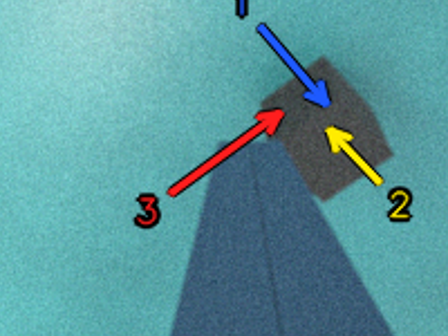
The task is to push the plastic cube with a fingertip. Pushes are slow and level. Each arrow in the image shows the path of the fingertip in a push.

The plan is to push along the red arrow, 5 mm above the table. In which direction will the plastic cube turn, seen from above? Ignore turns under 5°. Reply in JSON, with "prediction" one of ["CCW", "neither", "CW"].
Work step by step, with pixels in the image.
The push goes from (171, 192) to (279, 113).
In the image, it goes mostly right.
The center of mass is at (323, 127). Projected to the push's height, it's at (318, 112).
The push's line passes above the center of mass.
Pushing right, above the center of mass, turns it clockwise.
Answer: {"prediction": "CW"}
